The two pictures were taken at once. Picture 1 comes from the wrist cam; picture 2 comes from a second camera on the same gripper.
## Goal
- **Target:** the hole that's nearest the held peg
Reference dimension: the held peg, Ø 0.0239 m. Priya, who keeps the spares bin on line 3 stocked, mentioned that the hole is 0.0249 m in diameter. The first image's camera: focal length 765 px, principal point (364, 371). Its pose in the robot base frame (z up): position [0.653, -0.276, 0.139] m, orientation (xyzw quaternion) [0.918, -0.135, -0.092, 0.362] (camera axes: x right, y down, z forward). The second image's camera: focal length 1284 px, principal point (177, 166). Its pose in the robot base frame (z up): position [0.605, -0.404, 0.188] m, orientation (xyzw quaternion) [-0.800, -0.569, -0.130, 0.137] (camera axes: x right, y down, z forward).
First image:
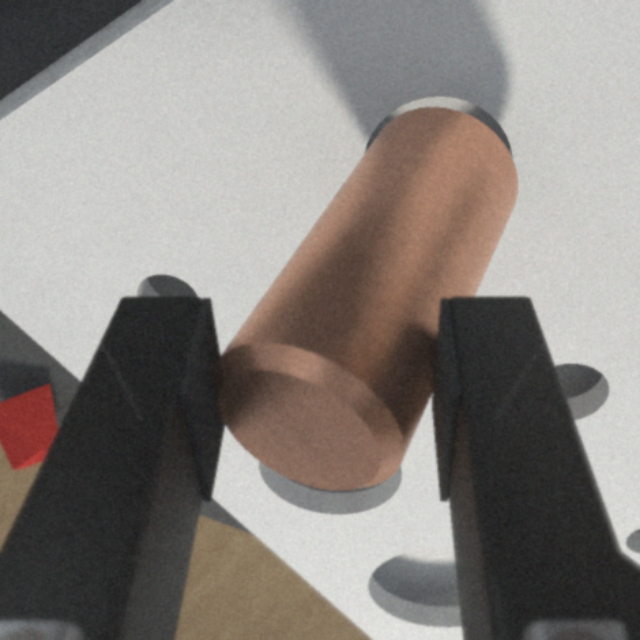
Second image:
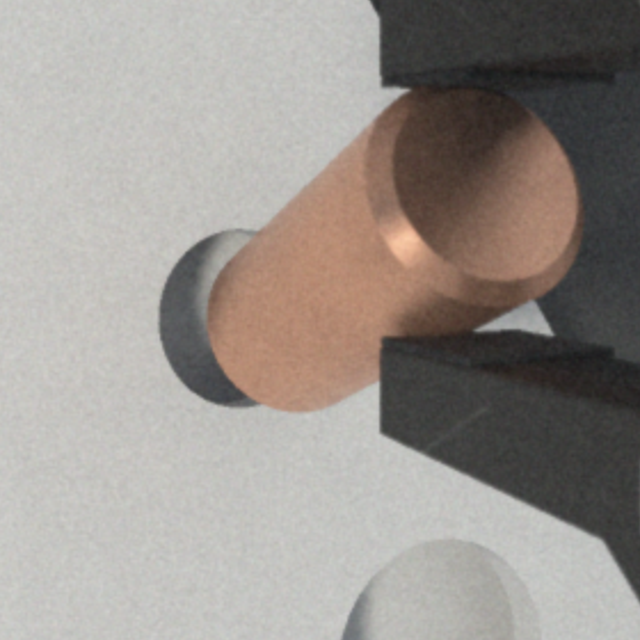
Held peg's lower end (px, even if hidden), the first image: (446, 172)
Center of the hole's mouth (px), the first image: (437, 169)
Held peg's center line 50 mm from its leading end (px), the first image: (316, 400)
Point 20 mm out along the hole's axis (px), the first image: (436, 236)
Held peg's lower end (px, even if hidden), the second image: (286, 327)
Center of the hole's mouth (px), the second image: (241, 318)
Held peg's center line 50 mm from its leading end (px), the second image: (460, 201)
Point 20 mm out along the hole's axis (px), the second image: (307, 324)
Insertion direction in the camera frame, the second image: [-0.36, 0.07, 0.93]
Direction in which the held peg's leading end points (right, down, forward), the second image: [-0.27, 0.37, 0.89]
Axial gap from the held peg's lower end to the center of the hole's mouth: 7.1 mm
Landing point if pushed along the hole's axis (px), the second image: (263, 325)
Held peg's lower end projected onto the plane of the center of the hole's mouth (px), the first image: (445, 150)

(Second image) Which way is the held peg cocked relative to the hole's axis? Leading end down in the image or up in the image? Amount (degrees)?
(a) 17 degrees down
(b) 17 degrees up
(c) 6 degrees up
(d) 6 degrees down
a

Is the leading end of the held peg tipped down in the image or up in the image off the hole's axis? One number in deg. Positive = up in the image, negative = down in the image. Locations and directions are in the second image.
-17

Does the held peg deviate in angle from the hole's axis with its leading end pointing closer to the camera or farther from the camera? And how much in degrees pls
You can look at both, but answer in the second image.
Farther, 6 degrees

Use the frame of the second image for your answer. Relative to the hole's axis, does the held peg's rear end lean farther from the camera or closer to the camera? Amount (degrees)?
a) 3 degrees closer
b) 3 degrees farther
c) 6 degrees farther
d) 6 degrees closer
d

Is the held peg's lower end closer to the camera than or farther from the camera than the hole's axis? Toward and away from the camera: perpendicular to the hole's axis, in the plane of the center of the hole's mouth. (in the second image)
Farther

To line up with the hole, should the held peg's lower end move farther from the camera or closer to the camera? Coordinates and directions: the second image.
Closer
